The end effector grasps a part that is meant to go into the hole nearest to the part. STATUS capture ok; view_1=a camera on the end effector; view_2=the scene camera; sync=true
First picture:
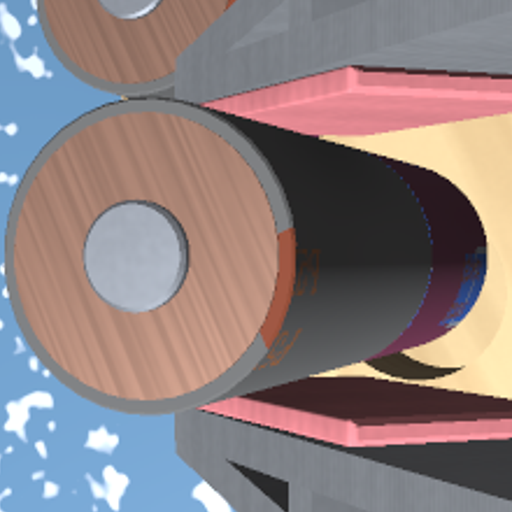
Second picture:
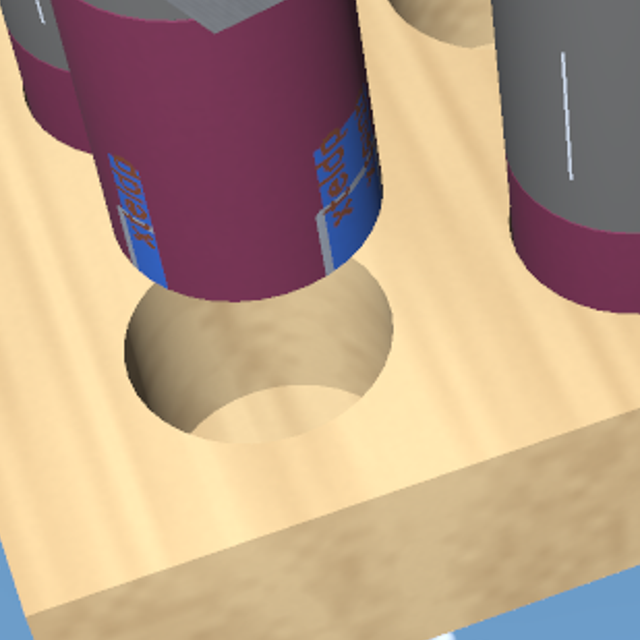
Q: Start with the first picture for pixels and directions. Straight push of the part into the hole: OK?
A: No. Move the part 4 mm toward the bottom of the picture. Then push it straight in.
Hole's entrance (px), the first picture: [414, 291]
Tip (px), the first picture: [392, 255]
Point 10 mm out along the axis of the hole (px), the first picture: [394, 293]
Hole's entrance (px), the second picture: [258, 336]
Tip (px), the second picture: [248, 201]
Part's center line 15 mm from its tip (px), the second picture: [219, 64]
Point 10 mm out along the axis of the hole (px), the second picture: [241, 254]
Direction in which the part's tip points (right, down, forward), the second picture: [0.00, 0.62, 0.78]
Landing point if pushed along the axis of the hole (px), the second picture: [268, 295]
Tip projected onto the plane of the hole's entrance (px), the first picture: [415, 255]

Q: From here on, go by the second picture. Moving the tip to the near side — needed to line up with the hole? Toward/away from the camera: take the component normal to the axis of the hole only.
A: Yes

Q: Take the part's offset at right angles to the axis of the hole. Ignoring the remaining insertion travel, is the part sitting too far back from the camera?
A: Yes.
